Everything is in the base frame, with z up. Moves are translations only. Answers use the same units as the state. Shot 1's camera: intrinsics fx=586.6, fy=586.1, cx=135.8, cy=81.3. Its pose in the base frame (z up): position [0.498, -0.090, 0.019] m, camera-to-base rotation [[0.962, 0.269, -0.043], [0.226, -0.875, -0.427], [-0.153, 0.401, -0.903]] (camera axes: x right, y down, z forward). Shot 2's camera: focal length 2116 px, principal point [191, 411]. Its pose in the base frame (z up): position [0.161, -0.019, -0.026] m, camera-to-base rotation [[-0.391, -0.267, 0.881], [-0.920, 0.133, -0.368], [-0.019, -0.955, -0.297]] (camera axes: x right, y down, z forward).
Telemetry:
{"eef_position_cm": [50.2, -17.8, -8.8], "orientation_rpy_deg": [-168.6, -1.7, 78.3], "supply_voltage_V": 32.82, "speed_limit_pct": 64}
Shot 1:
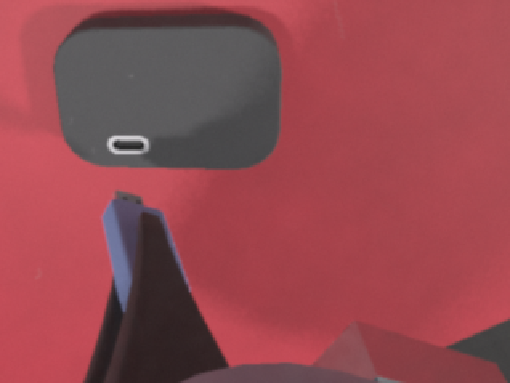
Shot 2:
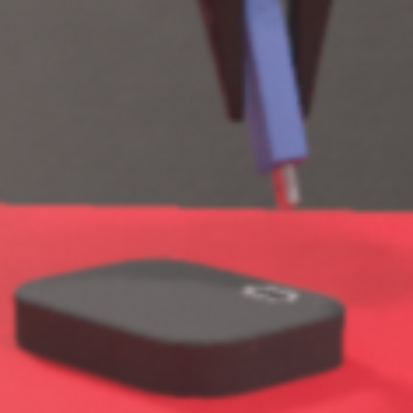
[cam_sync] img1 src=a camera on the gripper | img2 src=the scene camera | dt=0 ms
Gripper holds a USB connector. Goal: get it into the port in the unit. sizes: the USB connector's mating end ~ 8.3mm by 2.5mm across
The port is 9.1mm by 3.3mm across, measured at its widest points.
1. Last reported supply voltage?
32.82 V
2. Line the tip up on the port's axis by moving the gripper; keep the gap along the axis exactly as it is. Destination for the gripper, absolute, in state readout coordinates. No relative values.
[49.8, -17.2, -8.8]
